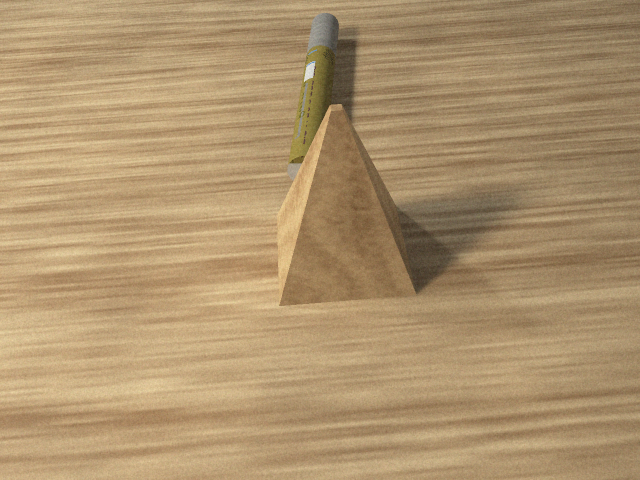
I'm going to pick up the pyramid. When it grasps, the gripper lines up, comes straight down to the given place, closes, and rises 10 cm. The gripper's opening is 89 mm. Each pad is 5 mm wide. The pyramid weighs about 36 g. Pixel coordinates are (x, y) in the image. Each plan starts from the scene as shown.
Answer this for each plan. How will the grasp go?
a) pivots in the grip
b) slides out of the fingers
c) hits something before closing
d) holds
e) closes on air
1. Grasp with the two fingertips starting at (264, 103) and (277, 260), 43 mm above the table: e
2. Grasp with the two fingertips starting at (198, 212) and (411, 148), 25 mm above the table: b
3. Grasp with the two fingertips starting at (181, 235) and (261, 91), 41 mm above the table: e
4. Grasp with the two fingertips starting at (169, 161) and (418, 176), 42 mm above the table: d
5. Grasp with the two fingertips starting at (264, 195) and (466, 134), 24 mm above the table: b
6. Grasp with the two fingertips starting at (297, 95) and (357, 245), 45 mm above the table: d
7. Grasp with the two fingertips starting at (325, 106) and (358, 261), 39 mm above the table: d
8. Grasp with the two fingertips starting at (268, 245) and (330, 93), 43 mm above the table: b
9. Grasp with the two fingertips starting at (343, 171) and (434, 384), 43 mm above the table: c
